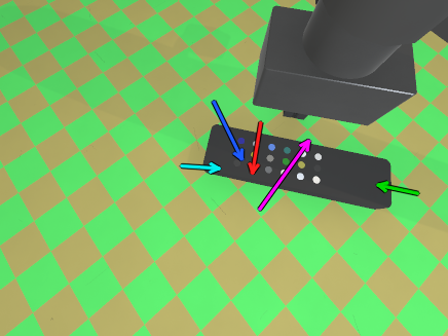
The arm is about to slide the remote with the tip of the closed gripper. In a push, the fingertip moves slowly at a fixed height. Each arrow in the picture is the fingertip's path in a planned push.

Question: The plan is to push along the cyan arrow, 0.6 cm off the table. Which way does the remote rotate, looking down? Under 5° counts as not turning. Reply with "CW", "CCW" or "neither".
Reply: neither
